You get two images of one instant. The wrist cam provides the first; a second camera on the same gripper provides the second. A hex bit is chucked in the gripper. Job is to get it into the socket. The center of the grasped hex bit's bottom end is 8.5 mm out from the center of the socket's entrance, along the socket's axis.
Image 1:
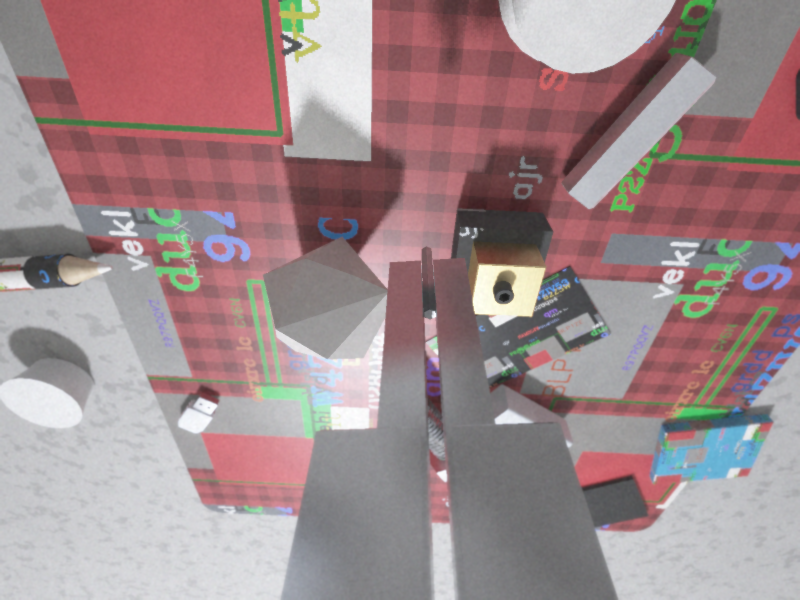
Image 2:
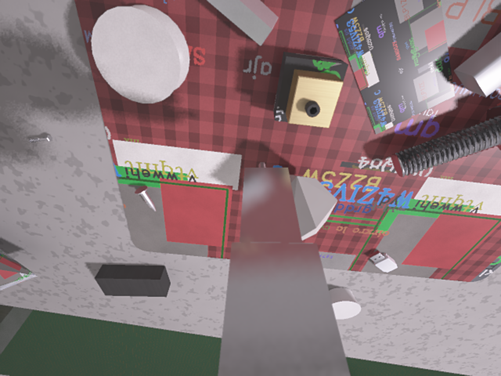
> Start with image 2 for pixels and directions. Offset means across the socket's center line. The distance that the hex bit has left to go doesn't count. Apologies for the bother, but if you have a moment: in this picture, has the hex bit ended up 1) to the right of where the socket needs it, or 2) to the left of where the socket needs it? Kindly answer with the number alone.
2
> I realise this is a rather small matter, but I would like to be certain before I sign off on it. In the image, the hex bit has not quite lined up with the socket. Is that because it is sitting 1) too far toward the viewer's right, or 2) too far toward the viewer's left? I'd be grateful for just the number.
2
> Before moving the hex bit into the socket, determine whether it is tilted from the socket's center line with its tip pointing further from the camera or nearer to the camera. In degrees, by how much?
Can't tell exactly from this view: somewhere between 8° nearer and 23° further. A closer look or another angle would help.
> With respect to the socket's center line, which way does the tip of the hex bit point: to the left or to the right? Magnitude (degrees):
Can't tell exactly from this view: probably between 25° left and 12° right. I'd look again from closer, or from another side.
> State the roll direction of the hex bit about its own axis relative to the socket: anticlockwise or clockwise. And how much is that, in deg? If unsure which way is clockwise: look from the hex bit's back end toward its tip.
Hard to tell from this view: probably between 10° clockwise and 20° anticlockwise. I'd look again from closer, or from another side.
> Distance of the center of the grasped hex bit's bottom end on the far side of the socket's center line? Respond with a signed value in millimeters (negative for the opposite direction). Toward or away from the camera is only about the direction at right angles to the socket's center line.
21
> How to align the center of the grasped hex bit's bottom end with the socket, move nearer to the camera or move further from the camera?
nearer
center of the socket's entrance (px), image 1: (504, 297)
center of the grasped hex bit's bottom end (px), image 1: (426, 251)
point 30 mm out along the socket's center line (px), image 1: (519, 349)
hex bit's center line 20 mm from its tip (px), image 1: (428, 283)
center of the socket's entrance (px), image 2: (313, 110)
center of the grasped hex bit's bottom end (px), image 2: (262, 164)
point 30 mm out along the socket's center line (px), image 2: (325, 132)
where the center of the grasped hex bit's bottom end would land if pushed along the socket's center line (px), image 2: (261, 157)
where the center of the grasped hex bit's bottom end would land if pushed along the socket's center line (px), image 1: (425, 239)
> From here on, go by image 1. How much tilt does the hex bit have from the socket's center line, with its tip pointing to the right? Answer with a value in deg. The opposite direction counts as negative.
0
